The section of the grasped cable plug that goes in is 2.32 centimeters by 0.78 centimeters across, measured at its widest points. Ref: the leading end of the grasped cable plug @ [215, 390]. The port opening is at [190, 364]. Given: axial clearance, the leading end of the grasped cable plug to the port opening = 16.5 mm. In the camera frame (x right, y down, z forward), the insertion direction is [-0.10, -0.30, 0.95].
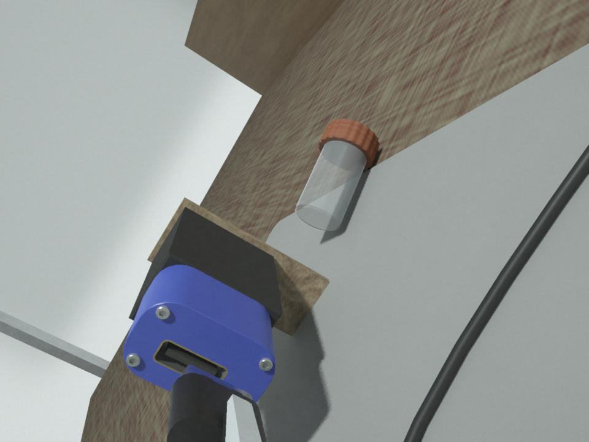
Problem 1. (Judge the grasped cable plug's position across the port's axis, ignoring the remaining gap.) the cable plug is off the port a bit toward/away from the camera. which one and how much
toward, 2 mm
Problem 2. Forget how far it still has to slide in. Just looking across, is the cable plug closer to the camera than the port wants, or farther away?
closer
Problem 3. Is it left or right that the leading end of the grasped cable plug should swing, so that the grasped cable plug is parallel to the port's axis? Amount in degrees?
4° right
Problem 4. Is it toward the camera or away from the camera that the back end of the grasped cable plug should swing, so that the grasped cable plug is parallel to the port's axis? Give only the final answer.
away
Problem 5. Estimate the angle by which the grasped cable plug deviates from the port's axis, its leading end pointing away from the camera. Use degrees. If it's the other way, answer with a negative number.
9
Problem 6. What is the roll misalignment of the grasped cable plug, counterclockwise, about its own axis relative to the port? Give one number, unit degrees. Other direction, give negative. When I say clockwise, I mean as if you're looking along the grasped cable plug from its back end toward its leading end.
0
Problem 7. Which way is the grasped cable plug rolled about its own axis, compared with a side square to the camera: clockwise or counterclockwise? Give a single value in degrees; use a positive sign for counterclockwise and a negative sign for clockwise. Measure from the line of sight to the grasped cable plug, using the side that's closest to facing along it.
-35
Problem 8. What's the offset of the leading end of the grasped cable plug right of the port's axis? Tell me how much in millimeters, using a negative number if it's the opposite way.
9
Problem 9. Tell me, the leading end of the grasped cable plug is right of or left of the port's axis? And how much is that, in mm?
9 mm right
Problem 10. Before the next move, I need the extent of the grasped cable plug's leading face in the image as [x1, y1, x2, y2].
[175, 362, 254, 416]
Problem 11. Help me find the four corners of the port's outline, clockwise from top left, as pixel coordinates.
[165, 339], [227, 370], [215, 388], [153, 359]
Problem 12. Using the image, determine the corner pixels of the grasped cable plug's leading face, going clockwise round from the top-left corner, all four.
[188, 362], [254, 395], [241, 416], [175, 384]
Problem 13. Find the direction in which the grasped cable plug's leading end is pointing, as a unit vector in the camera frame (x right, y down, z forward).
[-0.18, -0.16, 0.97]
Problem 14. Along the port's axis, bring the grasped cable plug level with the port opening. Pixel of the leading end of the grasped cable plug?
[217, 360]
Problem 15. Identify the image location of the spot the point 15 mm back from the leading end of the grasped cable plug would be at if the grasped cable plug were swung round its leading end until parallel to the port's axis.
[212, 422]
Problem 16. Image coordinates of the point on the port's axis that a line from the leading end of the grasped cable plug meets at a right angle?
[186, 394]
